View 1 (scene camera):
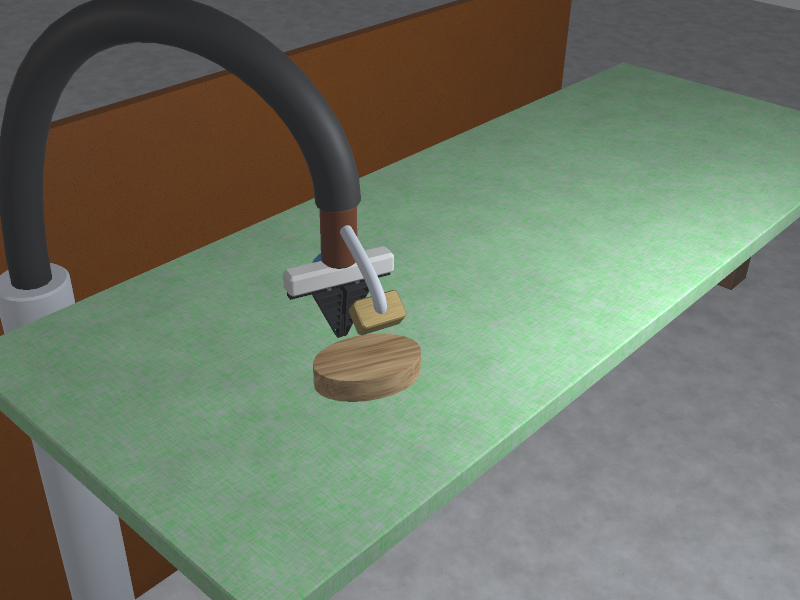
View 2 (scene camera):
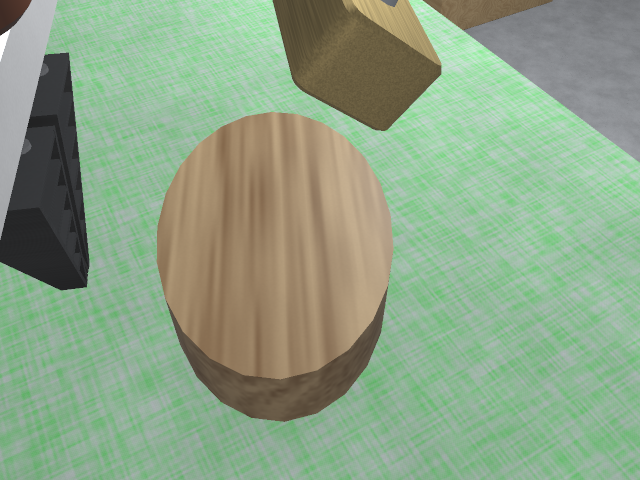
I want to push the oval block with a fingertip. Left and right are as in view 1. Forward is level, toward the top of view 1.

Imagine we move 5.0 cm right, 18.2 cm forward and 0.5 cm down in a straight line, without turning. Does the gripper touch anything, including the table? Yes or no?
No
